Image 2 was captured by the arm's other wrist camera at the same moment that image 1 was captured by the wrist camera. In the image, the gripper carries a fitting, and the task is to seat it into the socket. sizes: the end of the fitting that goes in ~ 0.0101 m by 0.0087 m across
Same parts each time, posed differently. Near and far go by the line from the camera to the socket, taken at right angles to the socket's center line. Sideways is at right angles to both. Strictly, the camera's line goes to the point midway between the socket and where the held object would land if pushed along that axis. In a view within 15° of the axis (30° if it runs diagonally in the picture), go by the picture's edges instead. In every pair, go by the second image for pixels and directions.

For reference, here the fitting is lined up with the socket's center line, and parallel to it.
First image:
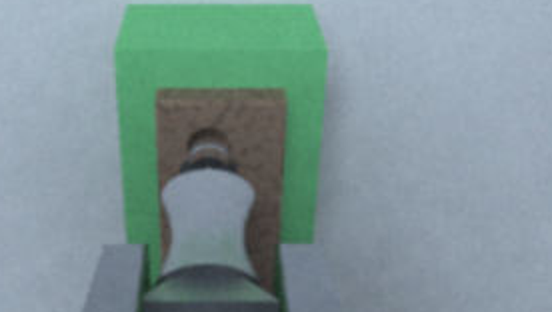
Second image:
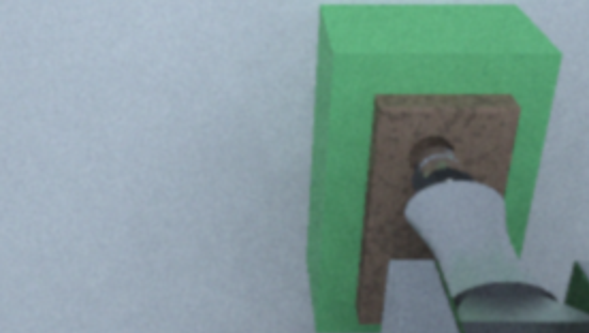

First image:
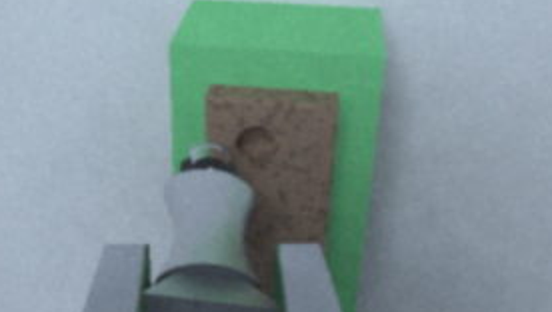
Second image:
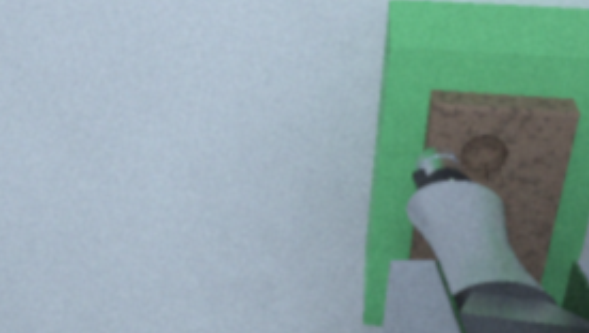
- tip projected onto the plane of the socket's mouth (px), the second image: (434, 154)

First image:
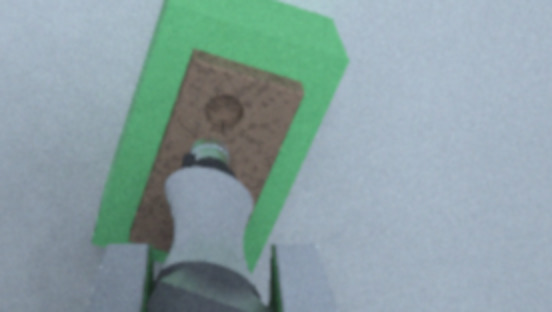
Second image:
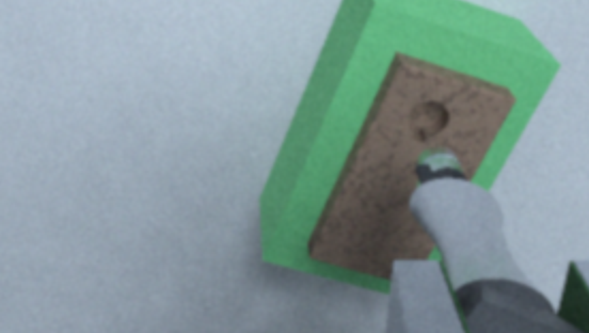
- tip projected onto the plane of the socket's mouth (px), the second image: (413, 114)

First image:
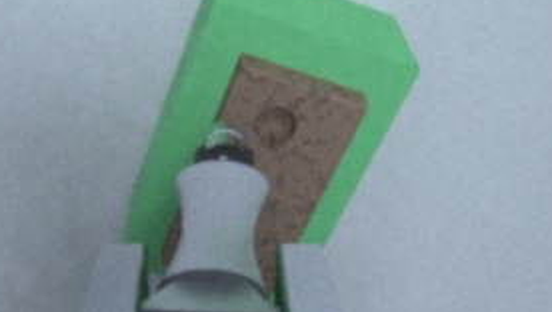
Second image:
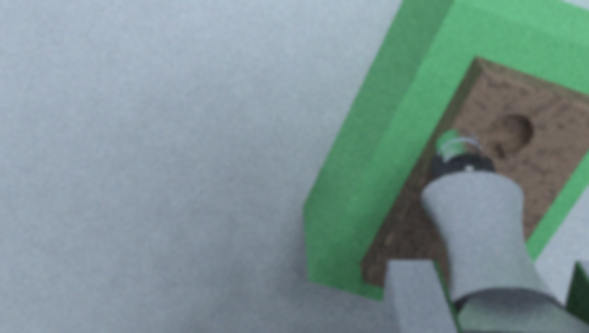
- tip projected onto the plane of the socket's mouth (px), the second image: (456, 144)

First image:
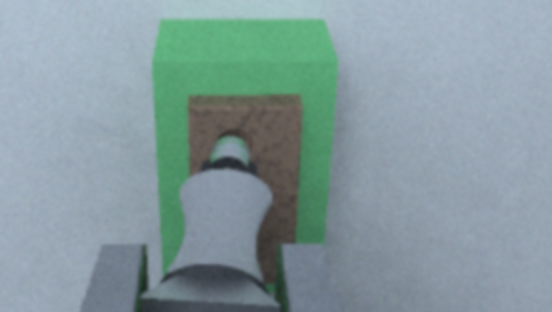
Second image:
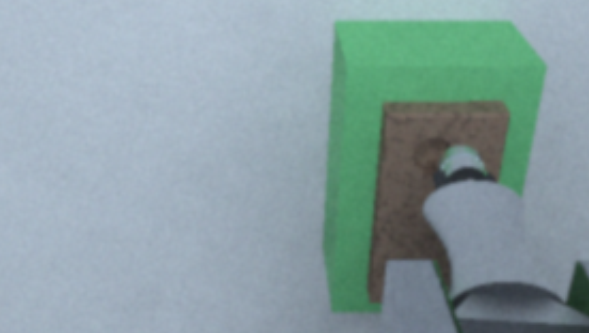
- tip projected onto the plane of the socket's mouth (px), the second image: (434, 108)
